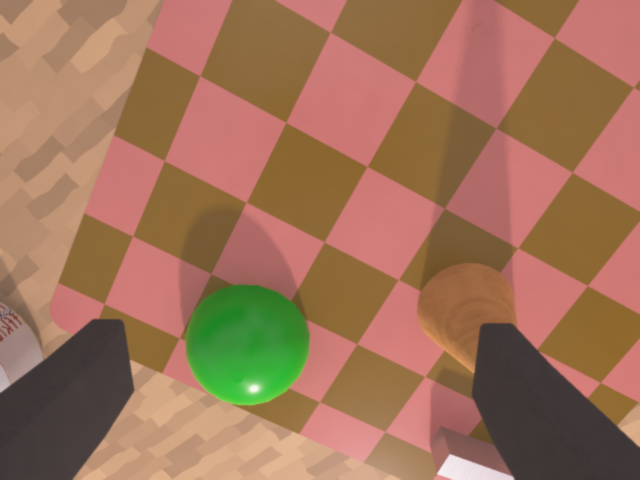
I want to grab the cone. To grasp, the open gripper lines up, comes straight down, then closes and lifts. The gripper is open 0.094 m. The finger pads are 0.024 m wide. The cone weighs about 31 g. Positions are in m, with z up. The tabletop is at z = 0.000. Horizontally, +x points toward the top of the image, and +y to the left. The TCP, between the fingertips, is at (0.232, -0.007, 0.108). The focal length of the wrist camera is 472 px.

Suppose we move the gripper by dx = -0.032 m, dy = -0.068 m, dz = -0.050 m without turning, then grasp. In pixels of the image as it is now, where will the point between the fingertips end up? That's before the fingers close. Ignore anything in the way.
(483, 360)

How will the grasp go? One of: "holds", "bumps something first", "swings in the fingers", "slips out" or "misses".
holds

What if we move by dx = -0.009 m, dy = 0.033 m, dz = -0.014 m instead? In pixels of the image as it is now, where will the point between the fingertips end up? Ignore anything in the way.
(198, 357)

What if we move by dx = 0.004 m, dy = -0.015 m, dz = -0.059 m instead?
(349, 264)

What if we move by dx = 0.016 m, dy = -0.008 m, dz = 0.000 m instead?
(330, 308)

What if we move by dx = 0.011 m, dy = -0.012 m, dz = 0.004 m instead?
(345, 331)
